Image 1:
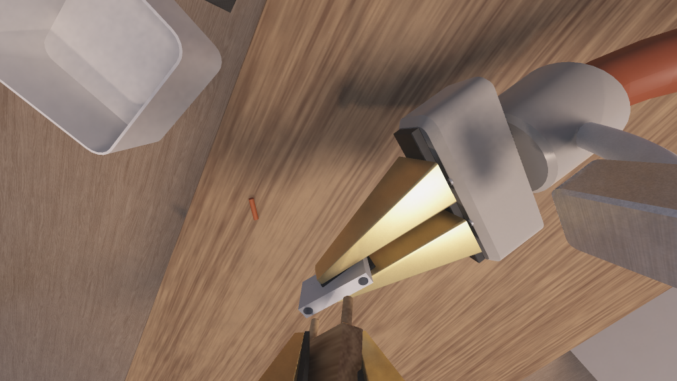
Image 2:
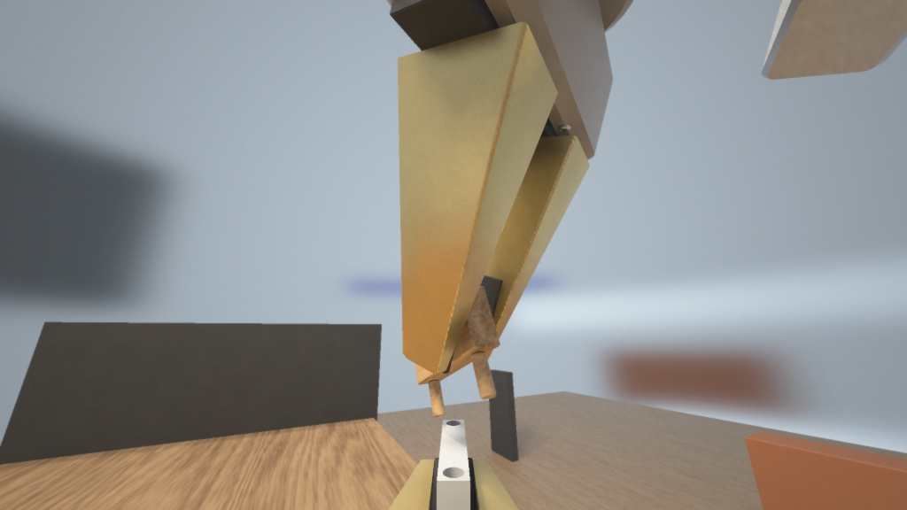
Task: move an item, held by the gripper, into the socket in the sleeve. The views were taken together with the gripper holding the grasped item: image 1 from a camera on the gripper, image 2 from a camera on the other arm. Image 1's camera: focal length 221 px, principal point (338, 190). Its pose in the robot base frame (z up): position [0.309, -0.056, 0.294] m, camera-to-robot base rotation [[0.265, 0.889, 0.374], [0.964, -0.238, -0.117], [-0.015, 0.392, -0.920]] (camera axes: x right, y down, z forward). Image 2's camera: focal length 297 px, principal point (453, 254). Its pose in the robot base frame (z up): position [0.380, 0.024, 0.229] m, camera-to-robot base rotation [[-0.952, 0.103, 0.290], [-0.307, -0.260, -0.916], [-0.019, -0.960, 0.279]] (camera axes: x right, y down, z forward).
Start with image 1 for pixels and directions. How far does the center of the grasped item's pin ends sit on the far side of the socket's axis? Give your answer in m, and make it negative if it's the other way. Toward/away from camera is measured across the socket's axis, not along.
-0.0014
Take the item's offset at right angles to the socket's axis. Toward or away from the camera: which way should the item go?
Away from the camera
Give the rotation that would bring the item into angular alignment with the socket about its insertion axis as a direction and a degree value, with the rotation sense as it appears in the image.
clockwise 27 deg
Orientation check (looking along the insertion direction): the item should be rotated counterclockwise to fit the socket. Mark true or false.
False
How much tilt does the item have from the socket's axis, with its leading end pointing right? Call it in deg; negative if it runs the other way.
9
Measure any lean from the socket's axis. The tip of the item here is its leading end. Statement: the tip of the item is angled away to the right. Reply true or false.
true
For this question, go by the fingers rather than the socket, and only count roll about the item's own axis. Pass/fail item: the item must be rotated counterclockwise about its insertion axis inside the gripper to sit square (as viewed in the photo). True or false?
True
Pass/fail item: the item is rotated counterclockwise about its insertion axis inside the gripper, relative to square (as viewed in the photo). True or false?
False
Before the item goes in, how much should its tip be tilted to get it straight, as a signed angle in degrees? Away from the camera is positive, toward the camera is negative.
+20°
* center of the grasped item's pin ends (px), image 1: (330, 309)
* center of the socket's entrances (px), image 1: (335, 296)
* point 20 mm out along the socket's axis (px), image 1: (335, 326)
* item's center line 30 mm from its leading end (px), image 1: (320, 377)
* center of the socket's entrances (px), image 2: (453, 443)
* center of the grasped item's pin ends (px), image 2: (460, 408)
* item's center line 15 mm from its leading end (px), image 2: (452, 366)
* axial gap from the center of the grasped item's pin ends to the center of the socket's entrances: 0.0108 m
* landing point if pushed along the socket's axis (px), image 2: (461, 441)
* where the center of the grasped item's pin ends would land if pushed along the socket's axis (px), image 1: (330, 294)
